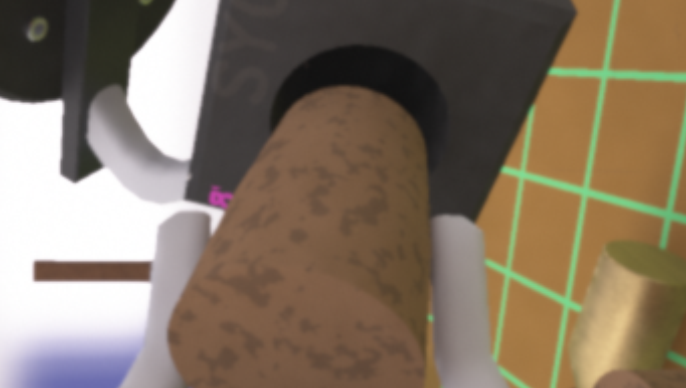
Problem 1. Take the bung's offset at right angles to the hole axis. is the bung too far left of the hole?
yes
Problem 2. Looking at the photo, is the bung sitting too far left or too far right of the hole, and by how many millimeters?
Too far left, 1 mm
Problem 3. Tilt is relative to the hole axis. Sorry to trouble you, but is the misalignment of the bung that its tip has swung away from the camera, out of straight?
No
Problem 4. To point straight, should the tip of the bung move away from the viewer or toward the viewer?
away
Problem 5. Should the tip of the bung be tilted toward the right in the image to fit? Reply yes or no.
no
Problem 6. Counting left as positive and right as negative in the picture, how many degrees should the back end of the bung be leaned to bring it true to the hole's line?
-6°
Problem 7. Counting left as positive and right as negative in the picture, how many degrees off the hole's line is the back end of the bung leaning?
6°
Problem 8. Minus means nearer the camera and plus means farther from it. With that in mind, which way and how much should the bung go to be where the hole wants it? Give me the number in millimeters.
-2 mm
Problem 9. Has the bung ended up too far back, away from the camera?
Yes
